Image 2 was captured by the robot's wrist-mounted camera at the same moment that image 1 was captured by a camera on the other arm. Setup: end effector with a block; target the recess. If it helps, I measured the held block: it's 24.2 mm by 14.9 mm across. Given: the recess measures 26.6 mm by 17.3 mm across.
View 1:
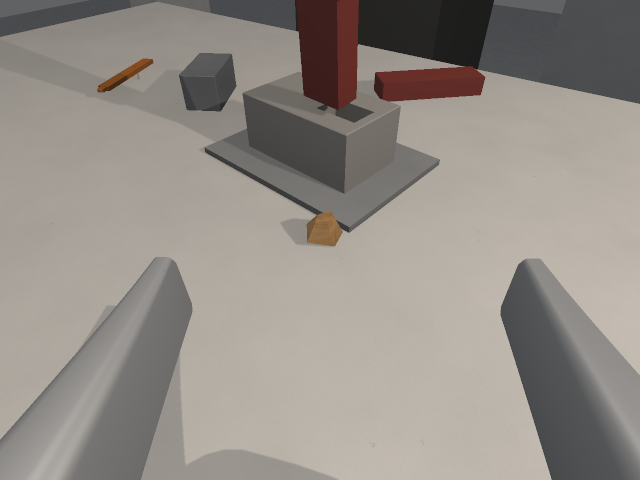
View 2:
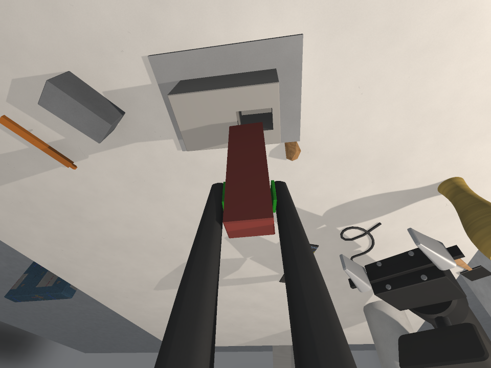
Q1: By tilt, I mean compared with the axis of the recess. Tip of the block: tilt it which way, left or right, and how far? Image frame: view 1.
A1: 2° to the left

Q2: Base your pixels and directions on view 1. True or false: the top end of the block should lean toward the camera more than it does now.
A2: False

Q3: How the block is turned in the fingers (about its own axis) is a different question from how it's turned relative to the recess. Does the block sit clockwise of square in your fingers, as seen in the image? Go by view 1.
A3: No
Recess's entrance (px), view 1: [345, 110]
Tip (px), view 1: [329, 98]
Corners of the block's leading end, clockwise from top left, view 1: [305, 96], [322, 86], [354, 99], [338, 110]
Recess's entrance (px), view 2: [254, 120]
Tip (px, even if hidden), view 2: [247, 132]
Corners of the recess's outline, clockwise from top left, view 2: [235, 111], [272, 107], [273, 129], [239, 132]
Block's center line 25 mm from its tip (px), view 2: [247, 153]
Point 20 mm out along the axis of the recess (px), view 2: [254, 133]
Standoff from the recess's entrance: 6.6 mm
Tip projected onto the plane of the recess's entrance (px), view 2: [247, 128]
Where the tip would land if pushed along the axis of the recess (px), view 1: [329, 109]

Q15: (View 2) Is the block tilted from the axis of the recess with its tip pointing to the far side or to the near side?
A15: Near side

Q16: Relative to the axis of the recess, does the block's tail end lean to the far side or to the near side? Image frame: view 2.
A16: Far side
